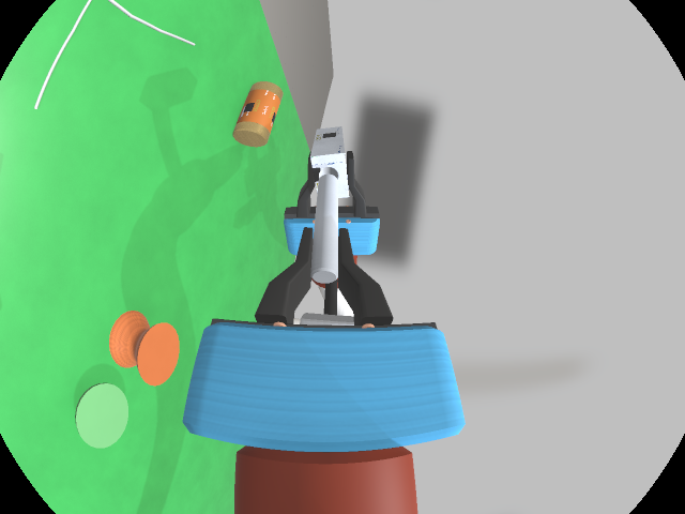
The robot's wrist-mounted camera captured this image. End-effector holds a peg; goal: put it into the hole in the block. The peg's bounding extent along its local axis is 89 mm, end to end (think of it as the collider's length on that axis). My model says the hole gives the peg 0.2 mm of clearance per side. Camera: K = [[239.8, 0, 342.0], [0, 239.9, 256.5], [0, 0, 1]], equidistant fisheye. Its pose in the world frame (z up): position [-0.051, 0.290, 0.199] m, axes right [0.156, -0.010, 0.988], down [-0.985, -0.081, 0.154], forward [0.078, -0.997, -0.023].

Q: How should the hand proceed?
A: Swing the peg's rear end 6.9° toward the viewer, pivoting on its tip. Then push it straight in.

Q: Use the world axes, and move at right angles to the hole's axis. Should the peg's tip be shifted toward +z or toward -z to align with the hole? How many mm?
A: 0.0 mm

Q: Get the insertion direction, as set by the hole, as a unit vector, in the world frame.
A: [0.76, -0.63, -0.16]

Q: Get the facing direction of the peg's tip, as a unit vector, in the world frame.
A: [0.83, -0.53, -0.15]

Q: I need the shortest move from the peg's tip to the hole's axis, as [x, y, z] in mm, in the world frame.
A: [0.0, 0.0, 0.0]
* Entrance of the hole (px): [328, 175]
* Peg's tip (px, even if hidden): [328, 181]
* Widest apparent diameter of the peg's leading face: 16 px
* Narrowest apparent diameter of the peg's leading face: 13 px
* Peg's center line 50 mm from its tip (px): [326, 225]
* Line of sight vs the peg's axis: 35.1°
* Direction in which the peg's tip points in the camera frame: [-0.02, -0.80, 0.60]
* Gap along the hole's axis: 9.4 mm
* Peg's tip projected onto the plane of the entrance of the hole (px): [328, 175]
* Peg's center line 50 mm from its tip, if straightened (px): [326, 218]
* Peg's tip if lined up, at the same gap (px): [328, 181]
